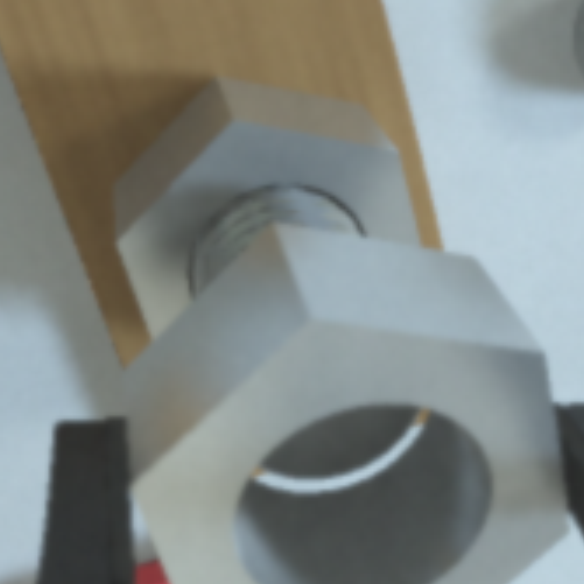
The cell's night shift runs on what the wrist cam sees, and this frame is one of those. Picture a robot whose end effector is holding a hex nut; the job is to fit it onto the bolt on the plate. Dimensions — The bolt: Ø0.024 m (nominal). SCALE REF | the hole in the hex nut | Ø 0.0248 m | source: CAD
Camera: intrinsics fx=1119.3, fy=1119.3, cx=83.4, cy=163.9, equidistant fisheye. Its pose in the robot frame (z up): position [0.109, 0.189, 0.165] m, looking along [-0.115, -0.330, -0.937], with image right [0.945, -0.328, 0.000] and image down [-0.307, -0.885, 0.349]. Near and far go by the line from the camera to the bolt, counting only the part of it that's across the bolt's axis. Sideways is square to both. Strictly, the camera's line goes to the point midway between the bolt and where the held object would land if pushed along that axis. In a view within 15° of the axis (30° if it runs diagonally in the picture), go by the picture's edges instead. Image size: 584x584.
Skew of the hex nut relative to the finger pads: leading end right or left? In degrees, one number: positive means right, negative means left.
0
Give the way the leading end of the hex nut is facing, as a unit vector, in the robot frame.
[-0.01, 0.00, -1.00]
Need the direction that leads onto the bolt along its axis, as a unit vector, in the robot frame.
[0.00, 0.00, -1.00]
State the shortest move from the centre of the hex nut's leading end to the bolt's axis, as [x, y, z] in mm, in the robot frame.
[0.2, -0.2, 0.0]
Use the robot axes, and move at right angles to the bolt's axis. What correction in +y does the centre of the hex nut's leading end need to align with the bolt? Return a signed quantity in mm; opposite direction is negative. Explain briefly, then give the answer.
Move right ≈ 0.2 mm, along [1.00, 0.05, 0.00]
Move away from the camera ≈ 0.2 mm, along [0.05, -1.00, 0.00]
y: 0.2 × 0.05 + 0.2 × -1.0 = -0.2 mm
Answer: -0.2
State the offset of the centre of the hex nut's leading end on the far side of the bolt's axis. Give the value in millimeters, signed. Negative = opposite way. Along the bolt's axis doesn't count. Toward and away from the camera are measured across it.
-0.2
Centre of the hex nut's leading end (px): (324,399)
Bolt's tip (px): (326,398)
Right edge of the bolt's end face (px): (420,363)
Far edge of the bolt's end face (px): (351,472)
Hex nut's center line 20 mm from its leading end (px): (364,512)
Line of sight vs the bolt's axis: 35°
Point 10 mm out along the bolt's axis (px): (344,451)
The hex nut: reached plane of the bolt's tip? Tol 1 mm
Yes
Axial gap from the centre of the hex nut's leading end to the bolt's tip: 0.3 mm
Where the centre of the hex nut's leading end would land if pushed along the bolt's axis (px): (324,397)
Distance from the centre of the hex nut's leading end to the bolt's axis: 0.3 mm
